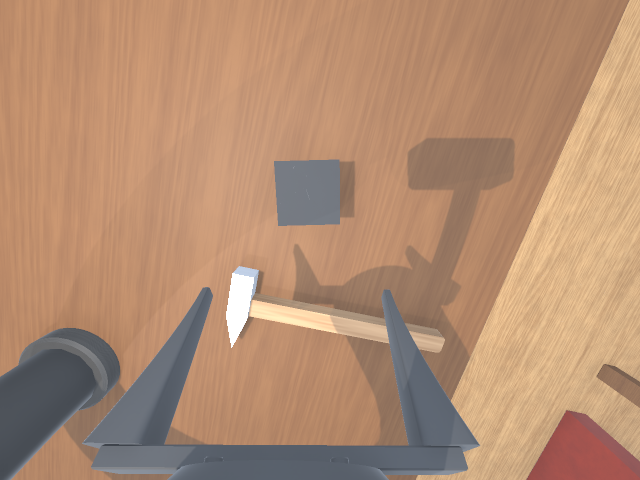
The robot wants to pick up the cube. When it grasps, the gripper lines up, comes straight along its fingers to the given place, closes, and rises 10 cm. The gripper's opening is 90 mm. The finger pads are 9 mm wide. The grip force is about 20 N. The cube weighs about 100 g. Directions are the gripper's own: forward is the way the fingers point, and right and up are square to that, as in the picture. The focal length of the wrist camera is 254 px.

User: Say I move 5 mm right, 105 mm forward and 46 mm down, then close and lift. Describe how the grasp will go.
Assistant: The fingers miss it, and close on air.

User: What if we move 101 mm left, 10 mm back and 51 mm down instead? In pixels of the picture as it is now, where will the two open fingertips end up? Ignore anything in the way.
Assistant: [66, 349] and [211, 351]

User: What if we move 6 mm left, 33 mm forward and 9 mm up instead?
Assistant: [214, 235] and [365, 238]

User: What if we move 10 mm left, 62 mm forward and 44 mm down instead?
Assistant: [237, 259] and [347, 260]

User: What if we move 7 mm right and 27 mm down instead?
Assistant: [235, 317] and [385, 319]

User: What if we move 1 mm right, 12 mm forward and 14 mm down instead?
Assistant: [226, 288] and [377, 290]

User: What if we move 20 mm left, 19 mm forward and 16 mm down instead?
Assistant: [196, 280] and [341, 281]

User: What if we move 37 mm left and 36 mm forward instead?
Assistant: [169, 242] and [313, 244]

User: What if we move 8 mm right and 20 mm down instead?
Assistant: [235, 311] and [390, 313]
